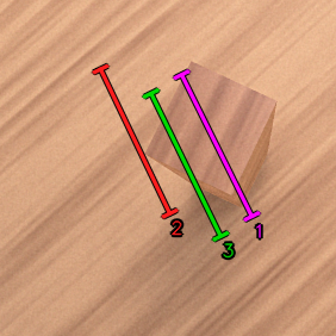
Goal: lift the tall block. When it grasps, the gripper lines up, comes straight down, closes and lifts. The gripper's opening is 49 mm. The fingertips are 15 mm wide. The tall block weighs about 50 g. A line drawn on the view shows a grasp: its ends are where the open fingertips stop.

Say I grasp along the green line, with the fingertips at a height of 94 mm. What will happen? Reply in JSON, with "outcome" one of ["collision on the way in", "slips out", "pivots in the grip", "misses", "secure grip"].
{"outcome": "slips out"}
